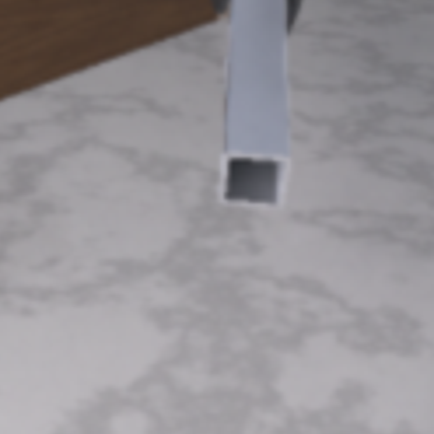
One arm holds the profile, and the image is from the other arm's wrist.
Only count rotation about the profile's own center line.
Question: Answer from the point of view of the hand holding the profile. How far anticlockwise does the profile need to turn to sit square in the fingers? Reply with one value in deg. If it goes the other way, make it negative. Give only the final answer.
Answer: 15

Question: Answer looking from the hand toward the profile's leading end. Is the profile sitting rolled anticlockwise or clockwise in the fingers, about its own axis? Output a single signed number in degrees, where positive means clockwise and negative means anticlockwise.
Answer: 15

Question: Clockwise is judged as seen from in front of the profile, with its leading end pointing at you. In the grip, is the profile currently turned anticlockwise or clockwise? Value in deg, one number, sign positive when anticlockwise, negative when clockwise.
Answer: 15
